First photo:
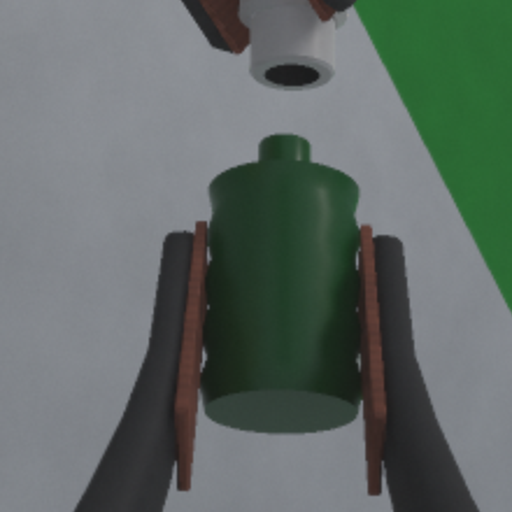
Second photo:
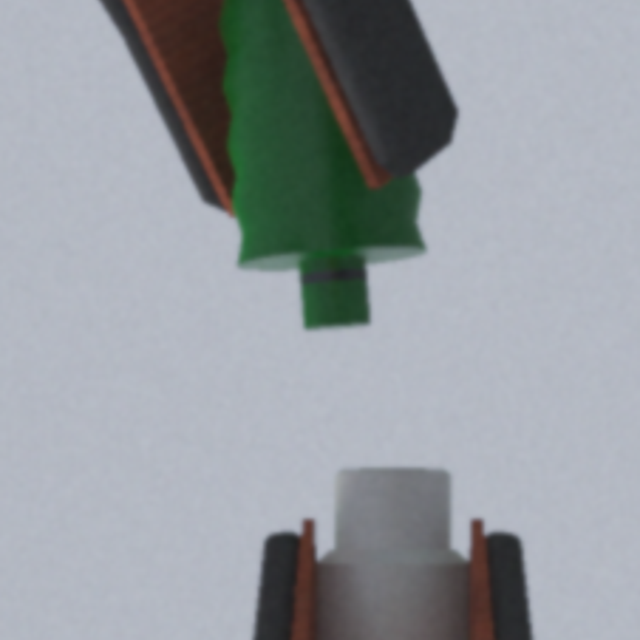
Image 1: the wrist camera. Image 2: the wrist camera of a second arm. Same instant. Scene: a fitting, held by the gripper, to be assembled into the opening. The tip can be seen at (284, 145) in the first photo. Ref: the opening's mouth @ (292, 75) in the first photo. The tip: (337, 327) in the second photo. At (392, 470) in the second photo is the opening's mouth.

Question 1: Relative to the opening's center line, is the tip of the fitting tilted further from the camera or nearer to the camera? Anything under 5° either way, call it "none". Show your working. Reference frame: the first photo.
If it were straight, the fitting would be seen about 70° from end-on
It's seen about 63° from end-on
Its tail end leans 70 - 63 = 7° nearer to the camera, so its tip points further from the camera
Answer: Further
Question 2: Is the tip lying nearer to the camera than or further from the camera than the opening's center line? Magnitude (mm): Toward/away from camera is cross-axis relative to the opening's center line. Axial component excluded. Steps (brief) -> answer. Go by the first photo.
The first photo: tip at (284, 145), opening at (292, 75)
The second photo: tip at (337, 327), opening at (392, 470)
Let g be the gap along the axis, d the offset away from the first photo's camera, and s the offset to the right in the first photo
s ≈ -0.7 mm
In the first photo it looks 7.6 mm out along the axis: 0.92 g + 0.39 d = 7.6
In the second photo it looks -4.6 mm across the axis (right is positive): 0.68 d - 0.73 s = -4.6
Solving: g = 11.4 mm, d = -7.5 mm
Answer: Nearer, 7.5 mm
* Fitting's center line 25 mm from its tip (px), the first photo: (281, 372)
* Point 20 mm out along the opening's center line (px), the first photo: (289, 240)
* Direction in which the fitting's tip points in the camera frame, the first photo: [0.02, -0.83, 0.55]
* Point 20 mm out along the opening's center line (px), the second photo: (392, 242)
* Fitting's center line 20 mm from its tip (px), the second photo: (319, 94)
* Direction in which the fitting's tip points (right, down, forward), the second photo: [0.08, 0.99, -0.12]
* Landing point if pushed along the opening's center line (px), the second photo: (336, 466)
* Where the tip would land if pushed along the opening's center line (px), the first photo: (286, 48)
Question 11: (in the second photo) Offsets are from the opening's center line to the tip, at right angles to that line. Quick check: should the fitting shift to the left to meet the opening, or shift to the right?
It should shift to the right.
